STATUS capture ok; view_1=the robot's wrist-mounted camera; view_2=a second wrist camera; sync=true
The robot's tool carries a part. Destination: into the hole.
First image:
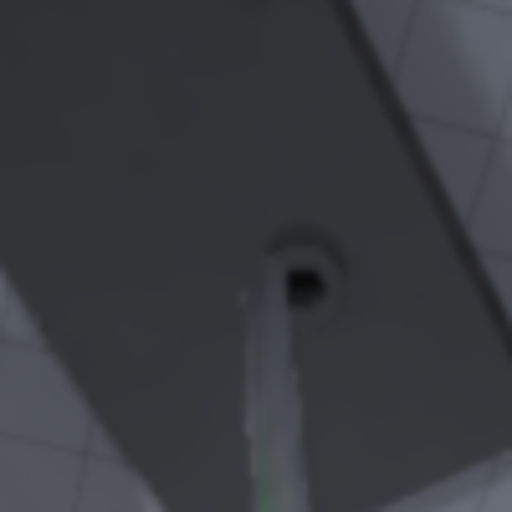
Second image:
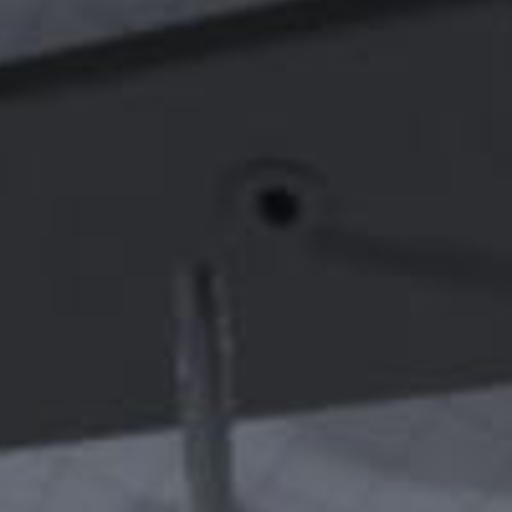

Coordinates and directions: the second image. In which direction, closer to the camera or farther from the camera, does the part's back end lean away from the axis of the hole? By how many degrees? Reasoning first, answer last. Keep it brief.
Leading end at [198, 282]
30 mm back along its center line: [210, 459]
If it were straight, that would be at [144, 469]
The difference has a component of 22.5 px closer to the camera
At about 7.33 px/mm, that's 22.5 / 7.33 = 3.1 mm
Its back end leans asin(3.1 / 30) = 6° that way, so its leading end points farther from the camera
Answer: closer, 6°
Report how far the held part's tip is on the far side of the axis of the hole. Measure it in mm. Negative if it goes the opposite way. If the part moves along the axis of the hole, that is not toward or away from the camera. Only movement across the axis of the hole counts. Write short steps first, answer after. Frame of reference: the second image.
The second image: leading end at [198, 282], hole at [278, 208]
The first image: leading end at [263, 271], hole at [303, 289]
Let g be the gap along the axis, d the offset away from the second image's camera, and s the offset to the right in the second image
s ≈ -6.4 mm
In the second image it looks 9.6 mm out along the axis: 0.58 g + 0.81 d + 0.02 s = 9.6
In the first image it looks -4.6 mm across the axis (right is positive): -1.0 d + 0.07 s = -4.6
Solving: g = 11.0 mm, d = 4.2 mm
Answer: 4.2
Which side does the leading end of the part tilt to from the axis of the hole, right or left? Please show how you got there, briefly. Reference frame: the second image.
Leading end at [198, 282]
30 mm back along its center line: [210, 459]
If it were straight, that would be at [144, 469]
The difference has a component of 61.3 px right
At about 10.16 px/mm, that's 61.3 / 10.16 = 6.0 mm
Its back end leans asin(6.0 / 30) = 12° that way, so its leading end points left
Answer: left
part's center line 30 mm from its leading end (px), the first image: [276, 448]
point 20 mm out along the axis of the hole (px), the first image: [296, 363]
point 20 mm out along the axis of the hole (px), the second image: [249, 321]
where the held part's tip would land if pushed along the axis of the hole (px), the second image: [216, 222]
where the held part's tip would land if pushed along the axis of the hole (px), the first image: [268, 234]
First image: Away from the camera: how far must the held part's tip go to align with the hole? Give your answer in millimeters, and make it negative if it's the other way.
5.9
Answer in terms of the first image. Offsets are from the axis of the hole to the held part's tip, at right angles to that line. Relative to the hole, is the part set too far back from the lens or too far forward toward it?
Too far forward toward the lens, 5.9 mm.
